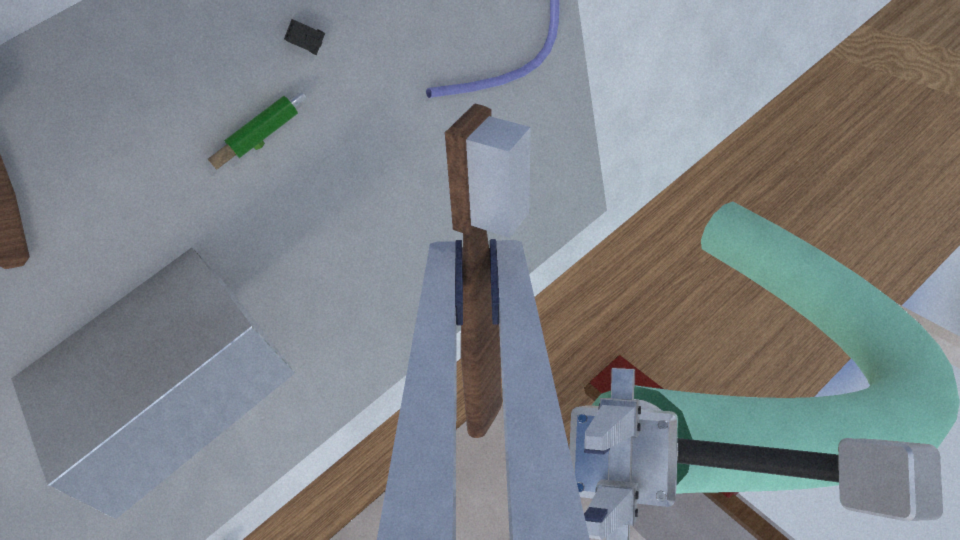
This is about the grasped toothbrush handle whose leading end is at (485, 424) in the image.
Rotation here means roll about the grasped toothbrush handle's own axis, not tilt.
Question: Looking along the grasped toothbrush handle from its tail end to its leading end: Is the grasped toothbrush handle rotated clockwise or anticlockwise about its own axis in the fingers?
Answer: clockwise
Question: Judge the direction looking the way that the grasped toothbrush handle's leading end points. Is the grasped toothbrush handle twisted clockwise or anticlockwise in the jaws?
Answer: clockwise
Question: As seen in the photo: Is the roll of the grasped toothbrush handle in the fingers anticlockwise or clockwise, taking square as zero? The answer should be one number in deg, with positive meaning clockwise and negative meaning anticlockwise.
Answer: 30
